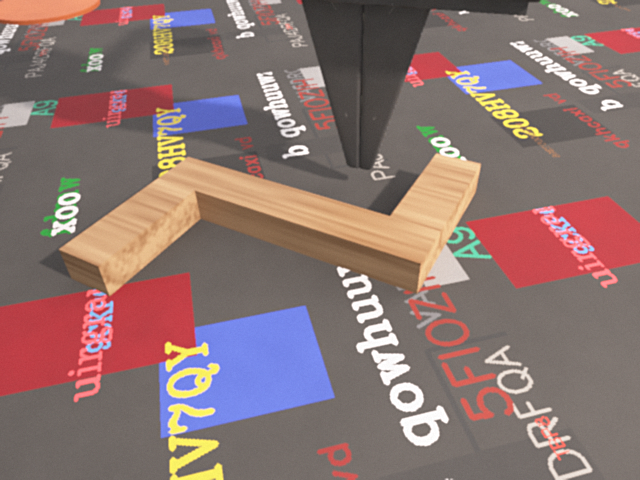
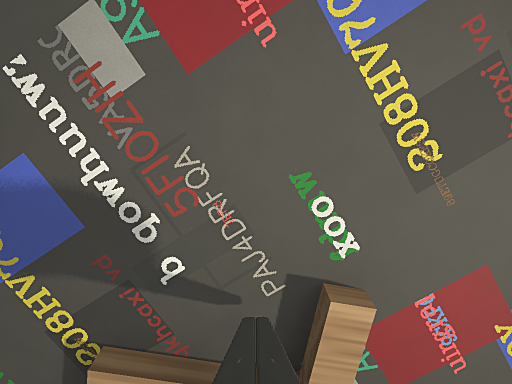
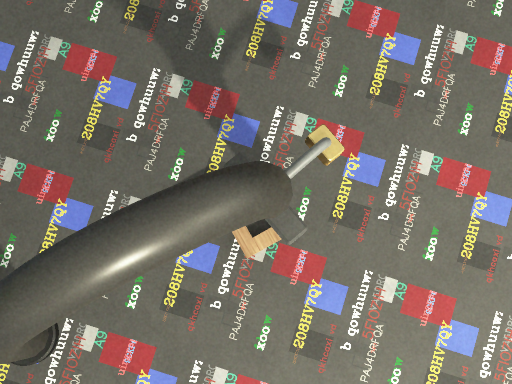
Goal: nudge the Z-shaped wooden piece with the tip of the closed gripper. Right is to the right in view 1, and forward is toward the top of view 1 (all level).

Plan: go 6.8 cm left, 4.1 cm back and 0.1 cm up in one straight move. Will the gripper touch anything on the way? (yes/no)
yes
